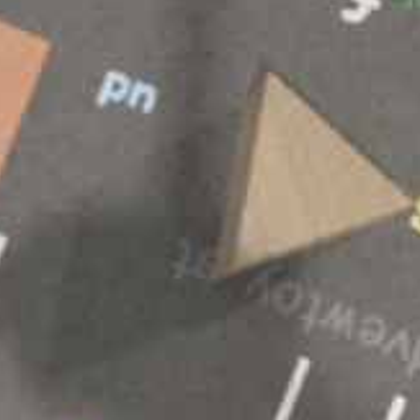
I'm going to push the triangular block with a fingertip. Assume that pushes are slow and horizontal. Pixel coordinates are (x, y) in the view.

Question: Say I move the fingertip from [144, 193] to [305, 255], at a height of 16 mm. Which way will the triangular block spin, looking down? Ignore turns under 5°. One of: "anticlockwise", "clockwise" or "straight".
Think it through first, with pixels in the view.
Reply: In the view, it goes mostly right.
The center of mass is at [291, 192].
The push's line passes below the center of mass.
Pushing right, below the center of mass, turns it counterclockwise.
Answer: anticlockwise
